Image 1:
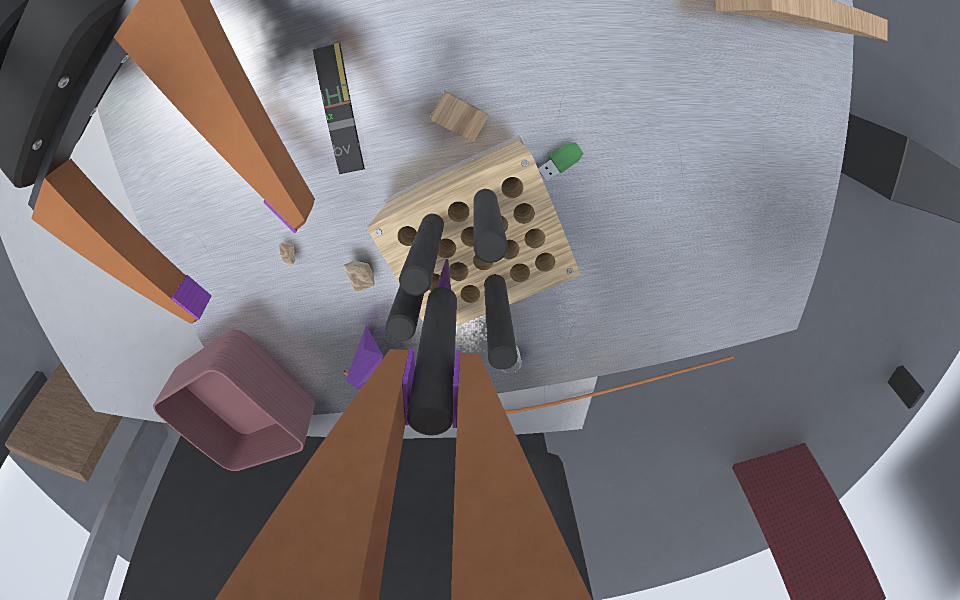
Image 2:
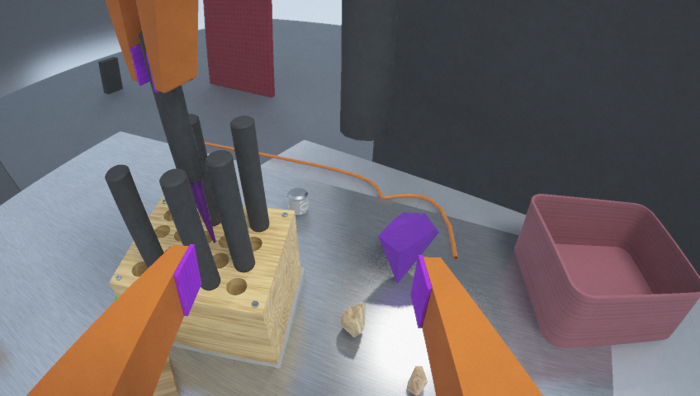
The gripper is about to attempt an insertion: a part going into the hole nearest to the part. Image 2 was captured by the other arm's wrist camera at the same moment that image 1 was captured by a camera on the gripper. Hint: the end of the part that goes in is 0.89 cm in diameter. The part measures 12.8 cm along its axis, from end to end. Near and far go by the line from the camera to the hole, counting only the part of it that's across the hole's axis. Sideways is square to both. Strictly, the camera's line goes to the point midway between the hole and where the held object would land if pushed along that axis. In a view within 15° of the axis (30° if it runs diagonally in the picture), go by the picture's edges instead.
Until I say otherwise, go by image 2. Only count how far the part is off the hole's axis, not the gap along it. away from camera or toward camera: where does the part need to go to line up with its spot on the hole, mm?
toward camera, 2.2 mm
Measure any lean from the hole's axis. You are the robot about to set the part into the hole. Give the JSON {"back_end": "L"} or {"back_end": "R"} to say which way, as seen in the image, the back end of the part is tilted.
{"back_end": "L"}
